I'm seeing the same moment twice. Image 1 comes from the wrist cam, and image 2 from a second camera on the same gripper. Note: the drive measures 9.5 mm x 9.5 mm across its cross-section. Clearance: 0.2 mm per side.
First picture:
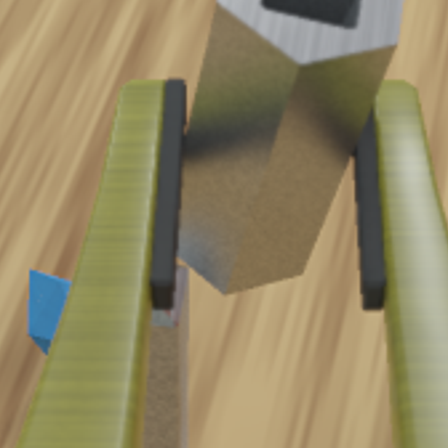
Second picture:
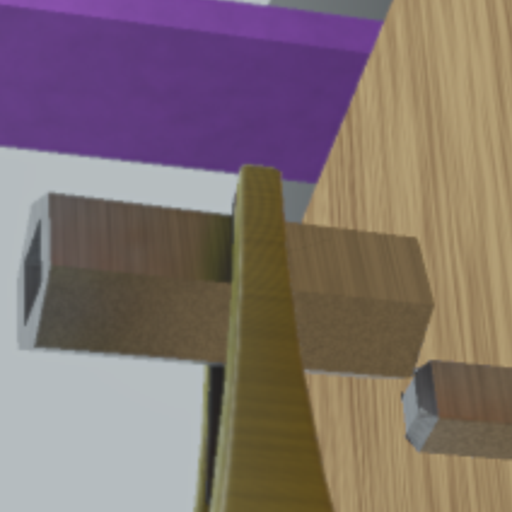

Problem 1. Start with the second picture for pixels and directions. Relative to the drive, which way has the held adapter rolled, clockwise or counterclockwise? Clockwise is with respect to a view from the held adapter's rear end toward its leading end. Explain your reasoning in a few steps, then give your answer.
Across its leading end, its midline runs from (383, 250) to (412, 374)
Matched to the drive, that would run from (382, 251) to (413, 372)
So it's rolled about 2° clockwise
=> Clockwise
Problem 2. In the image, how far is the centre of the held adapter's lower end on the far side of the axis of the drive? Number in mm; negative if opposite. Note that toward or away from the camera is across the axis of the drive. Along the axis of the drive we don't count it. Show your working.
The second picture: leading end at (397, 309), drive at (409, 404)
The first picture: leading end at (238, 224), drive at (146, 283)
Let g be the gap along the axis, d the offset away from the second picture's camera, and s the offset downward in the second picture
s ≈ -12.4 mm
In the second picture it looks 2.5 mm out along the axis: 0.96 g + 0.3 d + 0.01 s = 2.5
In the first picture it looks 11.9 mm across the axis (right is positive): -0.68 d - 0.73 s = 11.9
Solving: g = 4.0 mm, d = -4.2 mm
=> -4.2
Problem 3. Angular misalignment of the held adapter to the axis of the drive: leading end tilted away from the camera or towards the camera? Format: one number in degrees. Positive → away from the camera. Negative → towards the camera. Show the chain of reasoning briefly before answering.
If it were straight, the held adapter would be seen about 74° from end-on
It's seen about 63° from end-on
Its rear end leans 74 - 63 = 11° towards the camera, so its leading end points away from the camera
=> 11
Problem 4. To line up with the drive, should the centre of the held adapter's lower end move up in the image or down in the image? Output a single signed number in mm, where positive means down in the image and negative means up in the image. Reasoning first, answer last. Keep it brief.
Leading end at (397, 309), drive at (409, 404)
Gap along the axis ≈ 4.0 mm
Pushed straight on, it lands at (426, 312)
Its miss has a component of 93.1 px up in the image
Scale that way ≈ 7.48 px/mm
Offset = 93.1 / 7.48 = 12.4 mm
=> 12.4
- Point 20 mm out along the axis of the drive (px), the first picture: (143, 182)
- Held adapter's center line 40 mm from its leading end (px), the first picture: (297, 36)
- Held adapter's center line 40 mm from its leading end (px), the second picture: (104, 279)
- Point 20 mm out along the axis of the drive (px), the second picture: (265, 391)
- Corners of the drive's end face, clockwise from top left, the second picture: (415, 364), (421, 414), (404, 444), (399, 395)
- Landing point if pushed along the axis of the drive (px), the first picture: (237, 243)
